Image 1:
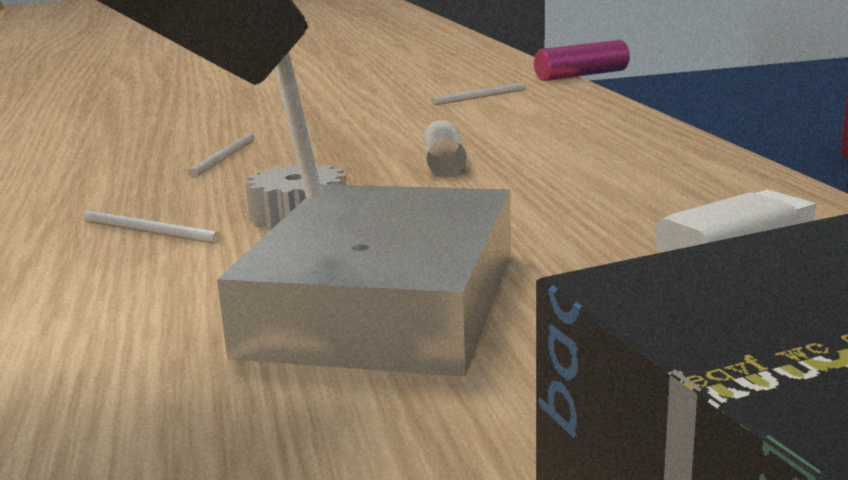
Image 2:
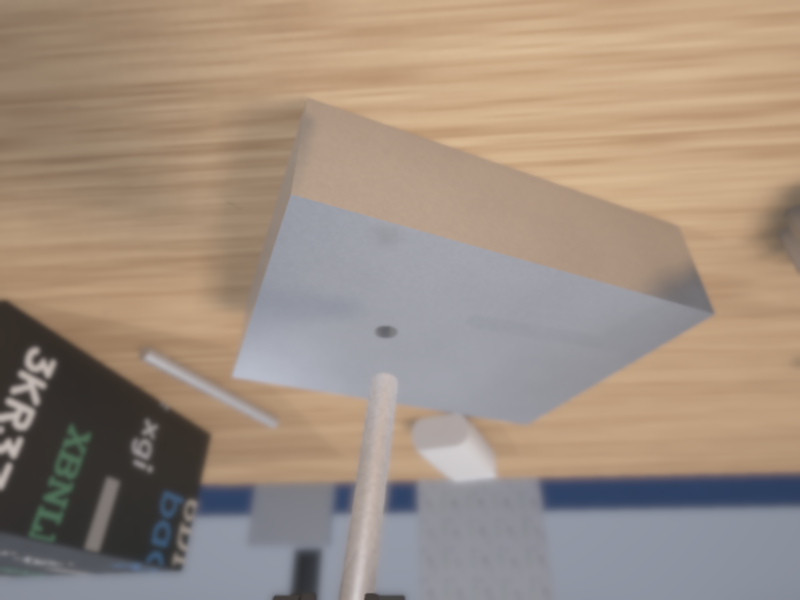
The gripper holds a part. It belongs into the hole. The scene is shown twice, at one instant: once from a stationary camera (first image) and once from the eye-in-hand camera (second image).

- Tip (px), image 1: (314, 194)
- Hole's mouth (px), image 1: (360, 247)
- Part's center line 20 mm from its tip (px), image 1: (296, 120)
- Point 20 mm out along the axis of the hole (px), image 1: (355, 173)
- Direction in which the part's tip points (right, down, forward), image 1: [0.16, 0.88, 0.45]
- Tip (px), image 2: (384, 380)
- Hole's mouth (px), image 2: (386, 332)
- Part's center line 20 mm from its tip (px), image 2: (368, 506)
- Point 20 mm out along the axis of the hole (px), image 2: (384, 432)
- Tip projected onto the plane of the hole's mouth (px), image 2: (386, 300)
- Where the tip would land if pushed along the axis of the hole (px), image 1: (319, 251)

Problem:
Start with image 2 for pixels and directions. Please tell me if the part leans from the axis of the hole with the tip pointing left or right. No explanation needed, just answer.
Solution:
Right

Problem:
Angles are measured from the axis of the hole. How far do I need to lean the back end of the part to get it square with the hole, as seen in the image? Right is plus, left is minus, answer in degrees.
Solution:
5°

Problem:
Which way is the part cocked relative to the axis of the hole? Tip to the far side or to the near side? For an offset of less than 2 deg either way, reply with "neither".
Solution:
Far side

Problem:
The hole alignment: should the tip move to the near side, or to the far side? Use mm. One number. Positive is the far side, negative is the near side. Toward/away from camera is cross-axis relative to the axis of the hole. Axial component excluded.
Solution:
11

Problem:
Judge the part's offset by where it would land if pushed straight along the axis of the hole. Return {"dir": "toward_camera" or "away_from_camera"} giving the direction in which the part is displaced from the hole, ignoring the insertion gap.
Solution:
{"dir": "toward_camera"}
